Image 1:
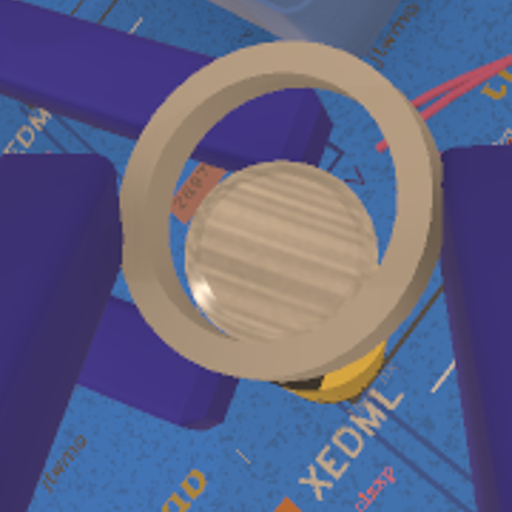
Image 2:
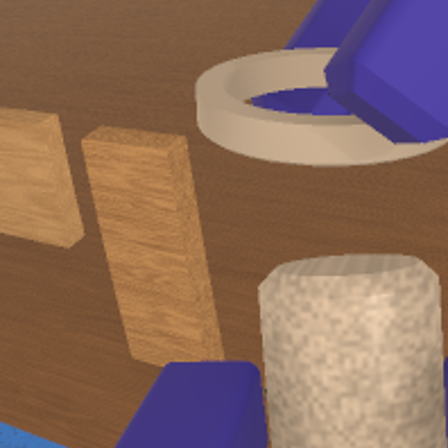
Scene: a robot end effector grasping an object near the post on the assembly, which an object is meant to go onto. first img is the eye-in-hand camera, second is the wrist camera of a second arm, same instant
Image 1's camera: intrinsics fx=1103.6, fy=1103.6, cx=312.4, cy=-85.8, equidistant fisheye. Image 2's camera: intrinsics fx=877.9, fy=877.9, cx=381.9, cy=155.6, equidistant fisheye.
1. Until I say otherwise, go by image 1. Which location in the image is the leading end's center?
(285, 214)

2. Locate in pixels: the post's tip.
(279, 251)

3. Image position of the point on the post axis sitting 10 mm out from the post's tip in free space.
(270, 234)

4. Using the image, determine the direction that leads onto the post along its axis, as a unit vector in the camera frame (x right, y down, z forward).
[0.05, 0.45, 0.89]

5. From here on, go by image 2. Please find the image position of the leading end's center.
(329, 117)

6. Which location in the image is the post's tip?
(347, 264)

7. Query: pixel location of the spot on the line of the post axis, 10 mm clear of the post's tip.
(342, 176)

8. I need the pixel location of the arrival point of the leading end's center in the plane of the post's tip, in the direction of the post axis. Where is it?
(338, 262)

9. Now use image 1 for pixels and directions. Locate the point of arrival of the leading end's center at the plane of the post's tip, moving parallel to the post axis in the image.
(297, 245)

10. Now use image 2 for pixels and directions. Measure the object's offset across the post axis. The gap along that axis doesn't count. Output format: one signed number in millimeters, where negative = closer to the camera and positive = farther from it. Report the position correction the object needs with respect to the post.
-1.7

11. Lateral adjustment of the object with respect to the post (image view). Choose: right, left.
Right

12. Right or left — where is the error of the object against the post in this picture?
Left

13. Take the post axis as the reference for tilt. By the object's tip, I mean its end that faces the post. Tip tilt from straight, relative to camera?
20° away from the camera.

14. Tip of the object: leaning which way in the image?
Left

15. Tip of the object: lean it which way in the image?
Right

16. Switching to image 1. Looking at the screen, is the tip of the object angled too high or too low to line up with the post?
Too low

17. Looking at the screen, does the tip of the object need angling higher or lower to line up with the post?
Higher
